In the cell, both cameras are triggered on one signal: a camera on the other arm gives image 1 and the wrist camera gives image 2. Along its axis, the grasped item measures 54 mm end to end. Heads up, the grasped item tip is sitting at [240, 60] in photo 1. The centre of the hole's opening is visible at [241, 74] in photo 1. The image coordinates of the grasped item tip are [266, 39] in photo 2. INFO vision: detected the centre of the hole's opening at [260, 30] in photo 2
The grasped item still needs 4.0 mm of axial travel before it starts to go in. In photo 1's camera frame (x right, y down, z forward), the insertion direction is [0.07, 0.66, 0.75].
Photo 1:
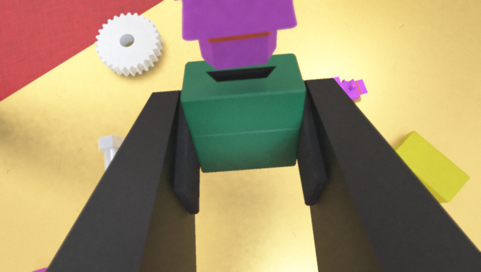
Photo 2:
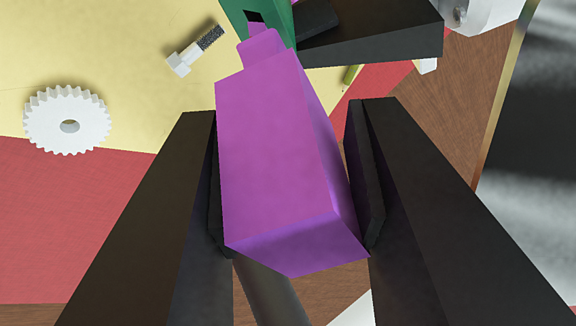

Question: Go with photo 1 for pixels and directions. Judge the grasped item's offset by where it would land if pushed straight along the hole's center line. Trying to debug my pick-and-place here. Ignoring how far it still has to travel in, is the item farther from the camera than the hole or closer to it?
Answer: Closer
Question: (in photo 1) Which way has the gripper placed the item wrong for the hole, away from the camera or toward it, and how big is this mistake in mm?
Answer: Toward the camera, 1 mm.
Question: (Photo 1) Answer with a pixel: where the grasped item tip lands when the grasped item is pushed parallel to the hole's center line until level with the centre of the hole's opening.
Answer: [241, 78]
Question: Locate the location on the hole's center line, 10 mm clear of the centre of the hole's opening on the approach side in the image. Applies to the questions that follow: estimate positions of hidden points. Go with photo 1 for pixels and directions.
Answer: [237, 26]
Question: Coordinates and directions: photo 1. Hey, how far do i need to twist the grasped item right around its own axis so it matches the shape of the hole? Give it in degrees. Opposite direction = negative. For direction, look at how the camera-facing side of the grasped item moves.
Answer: -4
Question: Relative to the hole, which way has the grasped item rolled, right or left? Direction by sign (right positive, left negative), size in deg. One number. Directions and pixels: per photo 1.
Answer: +4
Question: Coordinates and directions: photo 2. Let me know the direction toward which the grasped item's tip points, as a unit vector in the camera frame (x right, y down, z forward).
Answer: [-0.16, -0.83, 0.54]
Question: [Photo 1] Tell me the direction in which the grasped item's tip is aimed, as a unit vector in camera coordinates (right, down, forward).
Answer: [0.06, 0.58, 0.81]
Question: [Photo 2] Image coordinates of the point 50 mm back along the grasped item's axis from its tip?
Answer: [303, 227]
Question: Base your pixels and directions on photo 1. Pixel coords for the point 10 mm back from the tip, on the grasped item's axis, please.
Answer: [236, 9]
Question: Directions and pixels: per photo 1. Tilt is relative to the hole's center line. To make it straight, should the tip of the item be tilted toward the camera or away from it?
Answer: The tip should be tilted 6° toward the camera.
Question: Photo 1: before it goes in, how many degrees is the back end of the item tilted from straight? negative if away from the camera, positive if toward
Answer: +6°
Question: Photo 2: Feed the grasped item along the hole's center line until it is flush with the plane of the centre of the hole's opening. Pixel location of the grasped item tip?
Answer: [265, 28]
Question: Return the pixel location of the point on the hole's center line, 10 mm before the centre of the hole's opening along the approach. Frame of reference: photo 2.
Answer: [261, 58]
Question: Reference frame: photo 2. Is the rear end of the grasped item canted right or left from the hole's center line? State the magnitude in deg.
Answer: Right, 6 degrees
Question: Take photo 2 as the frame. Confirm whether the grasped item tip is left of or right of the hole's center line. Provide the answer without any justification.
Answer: Right
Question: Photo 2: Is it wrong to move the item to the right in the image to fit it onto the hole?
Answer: Yes
